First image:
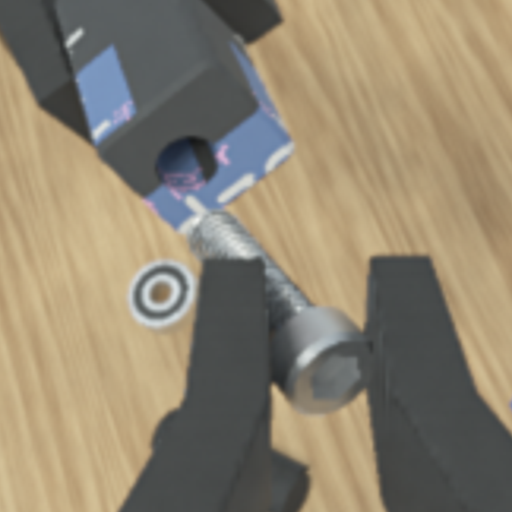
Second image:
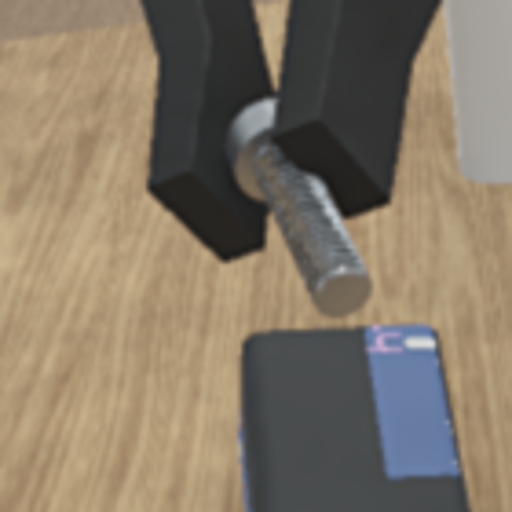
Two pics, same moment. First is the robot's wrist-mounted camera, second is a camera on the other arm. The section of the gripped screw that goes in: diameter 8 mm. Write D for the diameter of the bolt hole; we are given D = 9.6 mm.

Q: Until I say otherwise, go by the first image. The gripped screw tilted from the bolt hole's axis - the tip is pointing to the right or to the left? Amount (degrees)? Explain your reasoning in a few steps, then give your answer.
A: Tip at (211, 231)
30 mm back along its center line: (316, 356)
If it were straight, that would be at (264, 372)
The difference has a component of 55.3 px to the right
At about 8.29 px/mm, that's 55.3 / 8.29 = 6.7 mm
Its rear end leans asin(6.7 / 30) = 13° that way, so its tip points to the left
So: left, 13 degrees
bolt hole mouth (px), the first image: (187, 164)
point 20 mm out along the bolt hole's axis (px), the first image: (217, 242)
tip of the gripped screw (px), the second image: (344, 295)
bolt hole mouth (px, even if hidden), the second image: (353, 386)
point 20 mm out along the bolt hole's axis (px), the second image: (335, 262)
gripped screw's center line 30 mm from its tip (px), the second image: (276, 154)
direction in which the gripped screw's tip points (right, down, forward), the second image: [0.27, 0.74, -0.61]
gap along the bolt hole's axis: 15.5 mm
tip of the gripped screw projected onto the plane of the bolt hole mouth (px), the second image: (358, 392)
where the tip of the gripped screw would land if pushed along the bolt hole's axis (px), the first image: (188, 171)

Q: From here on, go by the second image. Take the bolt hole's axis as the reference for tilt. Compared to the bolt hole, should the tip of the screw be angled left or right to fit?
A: Left.

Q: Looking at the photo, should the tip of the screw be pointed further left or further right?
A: It should be pointed further left.
